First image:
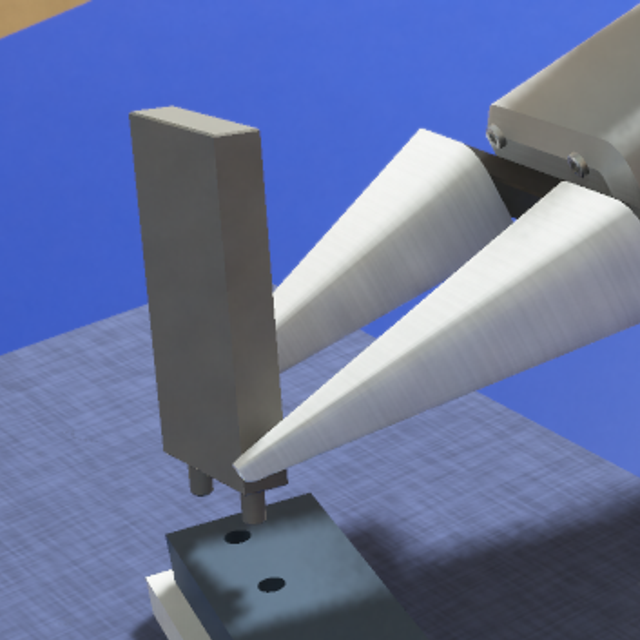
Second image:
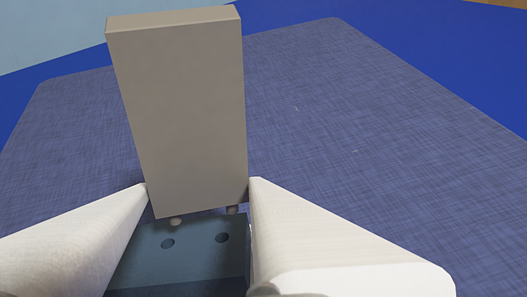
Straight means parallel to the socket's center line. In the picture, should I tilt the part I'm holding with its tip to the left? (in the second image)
No
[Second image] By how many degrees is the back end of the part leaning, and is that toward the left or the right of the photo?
5°, toward the right.
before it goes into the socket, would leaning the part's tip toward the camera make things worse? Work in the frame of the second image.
no
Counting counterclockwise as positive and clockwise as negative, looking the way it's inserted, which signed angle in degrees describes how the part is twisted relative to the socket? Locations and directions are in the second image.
12°
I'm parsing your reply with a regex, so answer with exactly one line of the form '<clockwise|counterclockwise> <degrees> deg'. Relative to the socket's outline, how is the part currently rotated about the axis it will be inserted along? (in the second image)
counterclockwise 12 deg
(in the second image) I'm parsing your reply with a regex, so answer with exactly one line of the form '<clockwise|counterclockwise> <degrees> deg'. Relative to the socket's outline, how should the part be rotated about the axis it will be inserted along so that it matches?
clockwise 12 deg
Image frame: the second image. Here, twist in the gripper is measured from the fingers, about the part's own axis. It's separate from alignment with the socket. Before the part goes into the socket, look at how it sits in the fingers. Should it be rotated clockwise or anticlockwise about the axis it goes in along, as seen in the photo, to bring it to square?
It should be rotated clockwise.
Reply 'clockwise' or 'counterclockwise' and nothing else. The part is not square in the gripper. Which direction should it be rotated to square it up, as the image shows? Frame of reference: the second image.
clockwise
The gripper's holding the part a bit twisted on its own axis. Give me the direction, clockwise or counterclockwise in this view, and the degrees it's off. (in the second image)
Counterclockwise, 10°
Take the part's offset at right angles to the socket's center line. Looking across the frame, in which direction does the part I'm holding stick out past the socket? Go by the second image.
To the right.
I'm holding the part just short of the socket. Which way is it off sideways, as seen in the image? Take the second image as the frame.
Right.
